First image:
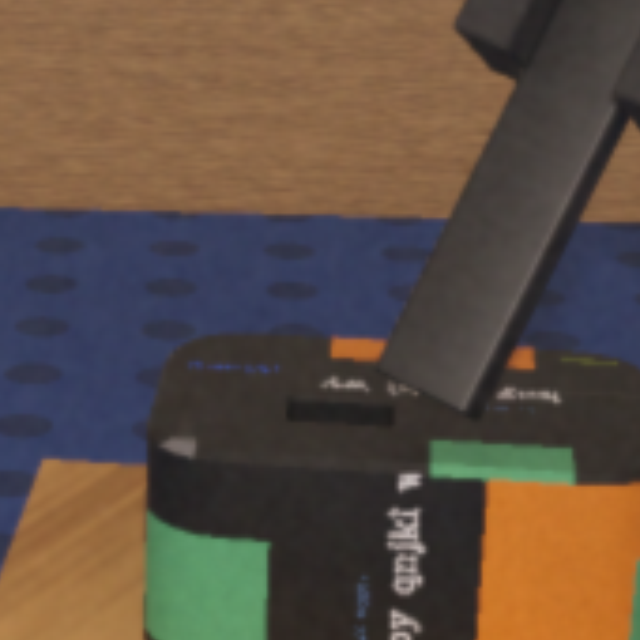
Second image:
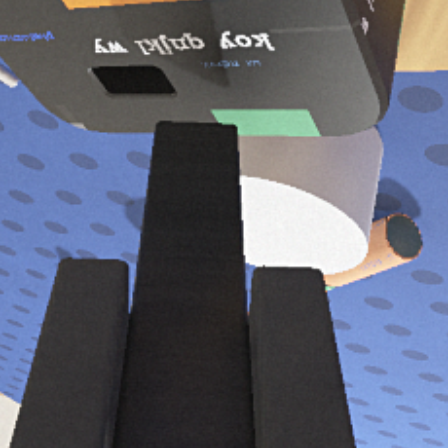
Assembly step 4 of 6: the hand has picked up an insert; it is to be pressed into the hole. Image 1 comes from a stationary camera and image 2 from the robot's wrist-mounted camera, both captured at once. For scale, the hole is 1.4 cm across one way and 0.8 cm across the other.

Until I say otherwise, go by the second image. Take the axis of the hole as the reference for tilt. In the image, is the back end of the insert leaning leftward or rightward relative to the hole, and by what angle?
Rightward, 7°
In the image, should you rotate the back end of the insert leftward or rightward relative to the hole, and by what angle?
Leftward, 7°
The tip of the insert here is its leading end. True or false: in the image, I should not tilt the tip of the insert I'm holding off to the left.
True
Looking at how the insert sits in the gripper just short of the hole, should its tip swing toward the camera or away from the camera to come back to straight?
Its tip should swing 31° toward the camera.
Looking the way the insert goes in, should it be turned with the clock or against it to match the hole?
Against it
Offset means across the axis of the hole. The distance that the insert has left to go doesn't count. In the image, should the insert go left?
Yes
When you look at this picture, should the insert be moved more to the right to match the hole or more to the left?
left
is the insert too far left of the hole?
no
